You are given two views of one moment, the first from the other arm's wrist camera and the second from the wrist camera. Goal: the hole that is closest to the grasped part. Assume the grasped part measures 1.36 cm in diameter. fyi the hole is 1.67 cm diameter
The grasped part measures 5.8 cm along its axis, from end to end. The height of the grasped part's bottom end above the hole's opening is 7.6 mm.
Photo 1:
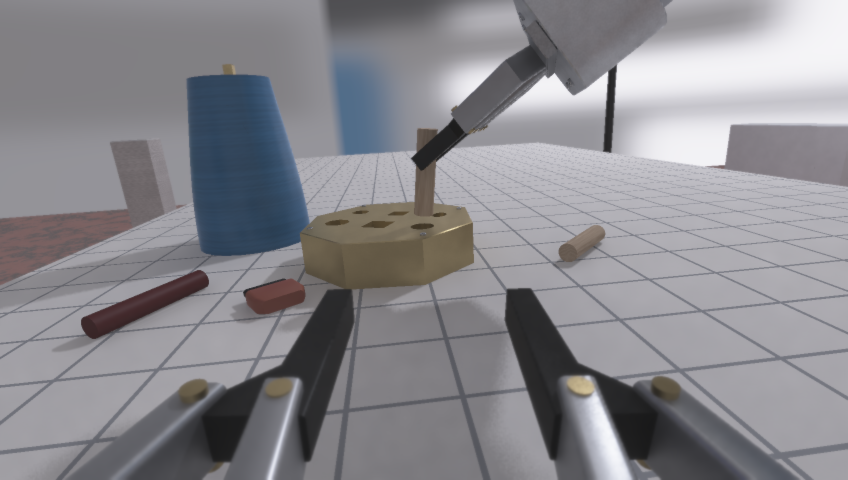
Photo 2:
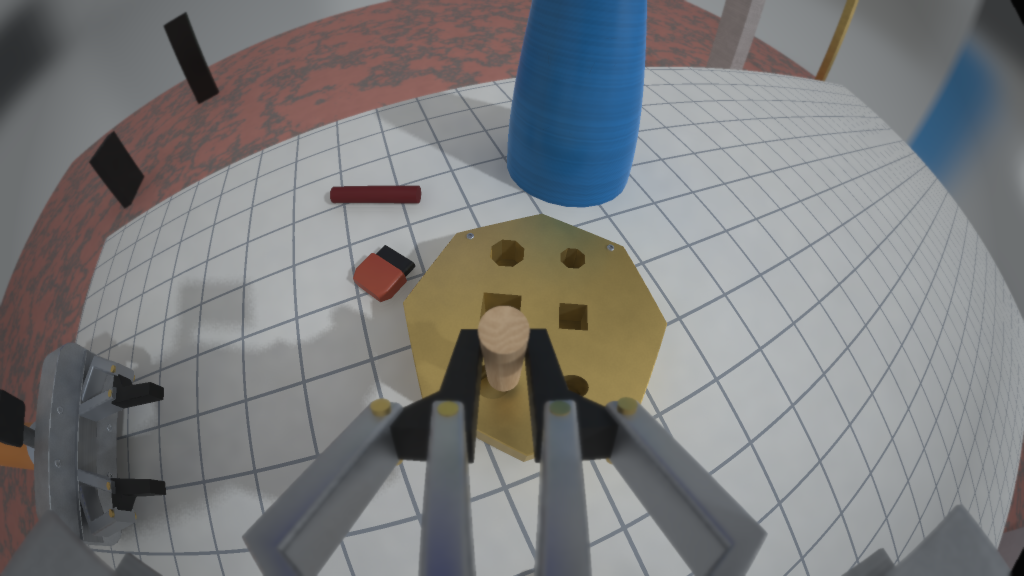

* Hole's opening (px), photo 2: (492, 380)
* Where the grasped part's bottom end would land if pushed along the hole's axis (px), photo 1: (424, 224)
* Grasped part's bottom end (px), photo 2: (503, 375)
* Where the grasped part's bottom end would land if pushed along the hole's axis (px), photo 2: (503, 380)
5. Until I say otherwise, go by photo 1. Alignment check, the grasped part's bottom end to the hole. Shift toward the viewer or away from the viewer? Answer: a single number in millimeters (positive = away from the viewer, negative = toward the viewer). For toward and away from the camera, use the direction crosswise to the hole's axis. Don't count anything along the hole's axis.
-4.5
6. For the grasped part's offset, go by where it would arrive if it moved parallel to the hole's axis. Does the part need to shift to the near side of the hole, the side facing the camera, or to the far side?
near
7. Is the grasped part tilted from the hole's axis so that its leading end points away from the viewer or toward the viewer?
Away
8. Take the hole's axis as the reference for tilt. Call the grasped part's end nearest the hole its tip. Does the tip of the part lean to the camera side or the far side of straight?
It leans to the far side, by 2°.
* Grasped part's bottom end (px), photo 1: (423, 214)
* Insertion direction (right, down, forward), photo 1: [0.06, 0.96, 0.28]
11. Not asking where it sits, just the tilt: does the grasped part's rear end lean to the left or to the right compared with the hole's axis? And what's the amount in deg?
Right, 6°
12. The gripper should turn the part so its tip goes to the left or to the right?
So the tip goes to the right.
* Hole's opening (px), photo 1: (422, 226)
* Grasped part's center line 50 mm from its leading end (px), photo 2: (503, 338)
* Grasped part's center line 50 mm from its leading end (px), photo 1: (427, 141)
